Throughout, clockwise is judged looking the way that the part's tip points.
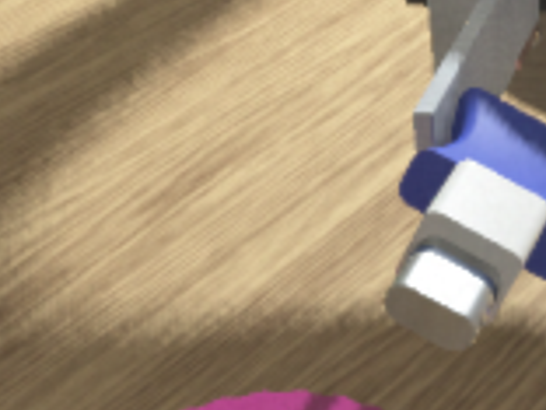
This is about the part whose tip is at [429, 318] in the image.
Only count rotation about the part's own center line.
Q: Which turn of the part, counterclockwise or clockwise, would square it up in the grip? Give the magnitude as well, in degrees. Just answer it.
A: clockwise, 26°
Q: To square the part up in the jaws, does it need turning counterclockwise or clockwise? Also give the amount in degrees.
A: clockwise, 26°
